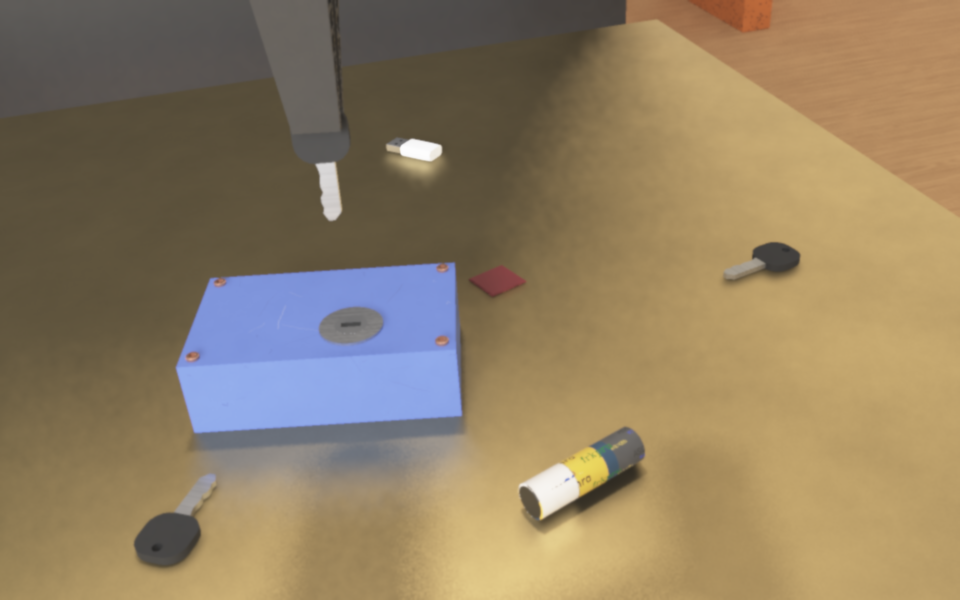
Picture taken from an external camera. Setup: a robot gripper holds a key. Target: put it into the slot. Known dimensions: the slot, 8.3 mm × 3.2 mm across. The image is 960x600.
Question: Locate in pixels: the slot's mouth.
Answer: (350, 324)
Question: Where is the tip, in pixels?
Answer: (332, 219)
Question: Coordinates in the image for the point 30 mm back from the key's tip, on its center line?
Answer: (321, 141)
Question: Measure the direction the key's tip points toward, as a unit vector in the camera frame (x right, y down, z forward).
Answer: [0.08, 0.92, 0.39]
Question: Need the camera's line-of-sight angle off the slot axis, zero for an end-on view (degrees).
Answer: 56°
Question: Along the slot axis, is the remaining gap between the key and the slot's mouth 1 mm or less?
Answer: no
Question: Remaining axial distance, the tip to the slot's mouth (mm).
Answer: 52 mm
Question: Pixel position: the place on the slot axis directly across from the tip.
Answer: (333, 213)
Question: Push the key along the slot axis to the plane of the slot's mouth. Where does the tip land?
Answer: (350, 331)
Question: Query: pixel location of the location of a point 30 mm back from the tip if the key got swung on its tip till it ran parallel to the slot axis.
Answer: (321, 146)
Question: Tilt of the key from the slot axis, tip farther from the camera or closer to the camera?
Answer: closer
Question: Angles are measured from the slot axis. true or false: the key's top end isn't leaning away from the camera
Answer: false
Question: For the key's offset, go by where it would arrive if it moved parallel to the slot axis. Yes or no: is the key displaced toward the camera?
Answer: Yes
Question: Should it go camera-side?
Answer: No.
